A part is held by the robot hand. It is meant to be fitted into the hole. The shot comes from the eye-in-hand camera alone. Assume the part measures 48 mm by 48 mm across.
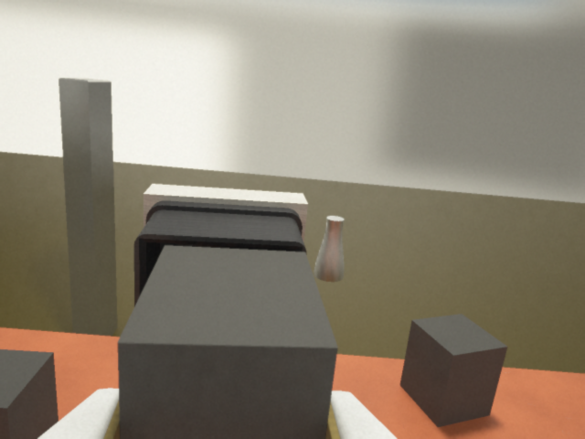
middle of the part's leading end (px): [232, 311]
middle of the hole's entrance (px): [219, 314]
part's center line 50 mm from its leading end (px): [227, 407]
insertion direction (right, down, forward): [-0.10, -0.30, 0.95]
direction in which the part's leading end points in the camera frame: [-0.10, -0.30, 0.95]
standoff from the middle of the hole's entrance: 1 mm
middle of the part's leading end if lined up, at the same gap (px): [218, 316]
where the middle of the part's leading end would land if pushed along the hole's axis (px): [232, 309]
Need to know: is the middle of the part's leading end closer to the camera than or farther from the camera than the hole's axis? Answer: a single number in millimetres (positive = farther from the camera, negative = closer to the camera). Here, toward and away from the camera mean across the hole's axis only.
-3
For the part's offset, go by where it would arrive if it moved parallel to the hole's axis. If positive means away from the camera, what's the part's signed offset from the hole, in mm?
-3 mm
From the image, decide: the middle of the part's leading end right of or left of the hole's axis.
right
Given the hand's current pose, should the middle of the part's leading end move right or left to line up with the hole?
left
